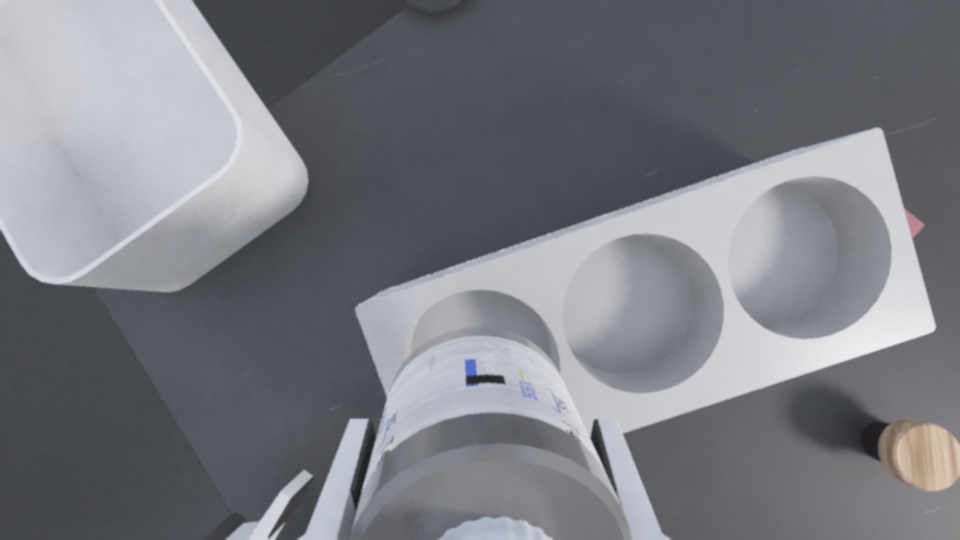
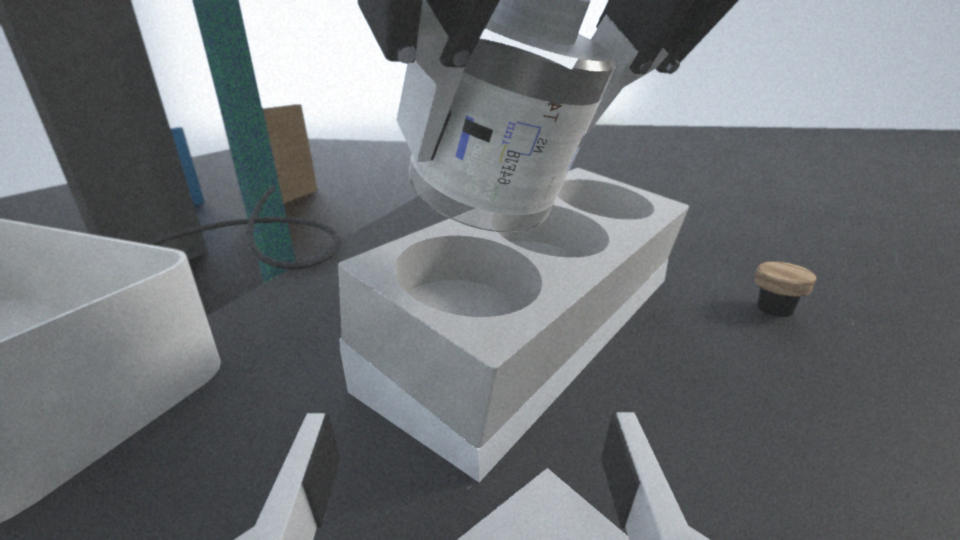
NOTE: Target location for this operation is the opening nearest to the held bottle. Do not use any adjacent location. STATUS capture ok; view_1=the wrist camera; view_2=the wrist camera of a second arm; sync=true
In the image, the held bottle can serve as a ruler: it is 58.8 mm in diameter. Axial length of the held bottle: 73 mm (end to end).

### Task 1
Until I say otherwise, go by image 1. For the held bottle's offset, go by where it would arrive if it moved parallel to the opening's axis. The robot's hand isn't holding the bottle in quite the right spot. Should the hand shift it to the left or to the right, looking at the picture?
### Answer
It should shift it to the right.

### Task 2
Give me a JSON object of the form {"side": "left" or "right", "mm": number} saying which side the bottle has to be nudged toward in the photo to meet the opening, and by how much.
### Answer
{"side": "right", "mm": 1}

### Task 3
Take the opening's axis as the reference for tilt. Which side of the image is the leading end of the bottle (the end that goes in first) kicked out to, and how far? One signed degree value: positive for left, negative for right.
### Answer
4°

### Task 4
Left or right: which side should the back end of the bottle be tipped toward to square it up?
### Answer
Left

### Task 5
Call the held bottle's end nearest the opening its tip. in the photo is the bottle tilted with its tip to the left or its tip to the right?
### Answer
left

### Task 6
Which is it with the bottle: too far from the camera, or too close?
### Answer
Too far from the camera, 1 mm.

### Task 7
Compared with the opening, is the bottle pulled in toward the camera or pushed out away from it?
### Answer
Pushed out

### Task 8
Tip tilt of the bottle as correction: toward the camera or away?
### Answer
As correction, the tip should be tilted 11° away from the camera.

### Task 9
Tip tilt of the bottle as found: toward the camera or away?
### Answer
As found, the tip is tilted 11° toward the camera.
